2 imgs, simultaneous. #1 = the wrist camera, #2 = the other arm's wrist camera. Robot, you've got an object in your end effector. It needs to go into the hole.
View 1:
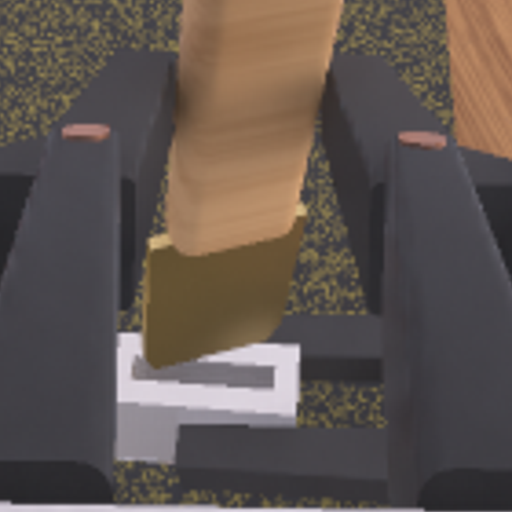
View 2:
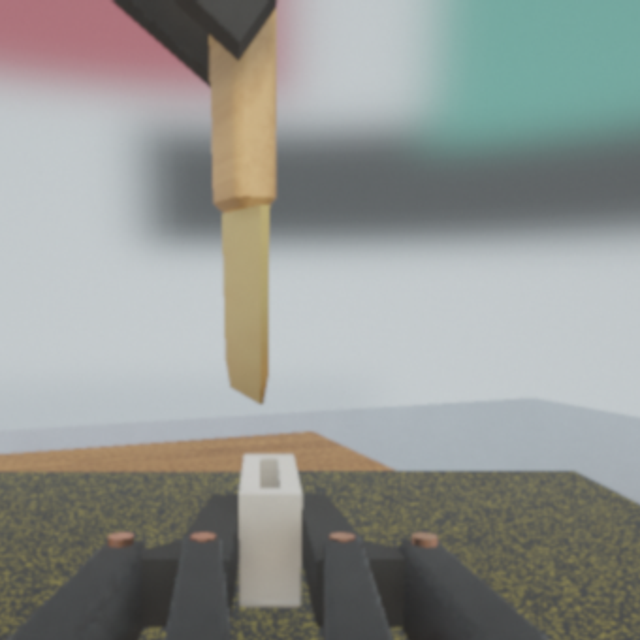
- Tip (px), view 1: [209, 353]
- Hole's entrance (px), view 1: [203, 372]
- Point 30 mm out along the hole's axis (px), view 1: [201, 301]
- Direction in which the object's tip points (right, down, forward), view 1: [-0.10, 0.71, 0.70]
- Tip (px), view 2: [245, 395]
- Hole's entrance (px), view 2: [269, 472]
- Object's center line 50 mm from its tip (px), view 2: [243, 190]
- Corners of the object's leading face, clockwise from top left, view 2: [230, 387], [233, 387], [263, 404], [259, 404]
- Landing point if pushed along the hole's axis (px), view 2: [246, 474]
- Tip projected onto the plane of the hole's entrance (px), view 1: [210, 402]

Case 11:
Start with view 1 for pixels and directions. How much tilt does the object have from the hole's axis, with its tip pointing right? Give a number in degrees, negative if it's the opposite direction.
-4

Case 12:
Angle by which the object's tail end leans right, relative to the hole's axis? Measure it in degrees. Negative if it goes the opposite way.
+4

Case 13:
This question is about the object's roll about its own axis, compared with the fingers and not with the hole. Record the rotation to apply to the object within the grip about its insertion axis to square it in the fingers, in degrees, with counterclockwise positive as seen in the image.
-18°

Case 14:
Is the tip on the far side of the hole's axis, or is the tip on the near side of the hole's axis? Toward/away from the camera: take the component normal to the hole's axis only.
Near side

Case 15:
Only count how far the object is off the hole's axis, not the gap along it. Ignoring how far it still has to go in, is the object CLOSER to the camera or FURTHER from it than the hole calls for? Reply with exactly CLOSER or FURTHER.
CLOSER

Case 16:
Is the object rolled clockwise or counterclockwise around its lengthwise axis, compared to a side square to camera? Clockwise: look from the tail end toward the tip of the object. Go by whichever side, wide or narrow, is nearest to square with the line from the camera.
Counterclockwise

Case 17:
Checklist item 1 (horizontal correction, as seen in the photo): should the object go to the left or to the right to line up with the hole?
Left

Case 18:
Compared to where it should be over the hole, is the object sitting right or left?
right

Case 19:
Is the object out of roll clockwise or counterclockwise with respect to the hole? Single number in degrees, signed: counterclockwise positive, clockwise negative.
+22

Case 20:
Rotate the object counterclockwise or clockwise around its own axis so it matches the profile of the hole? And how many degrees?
Clockwise, 22°

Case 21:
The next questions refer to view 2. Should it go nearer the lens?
No

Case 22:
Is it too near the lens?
Yes

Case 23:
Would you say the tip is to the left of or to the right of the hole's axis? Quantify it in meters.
Left, 0.0064 m

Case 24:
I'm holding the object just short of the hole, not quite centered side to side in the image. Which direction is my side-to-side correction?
Rightward.
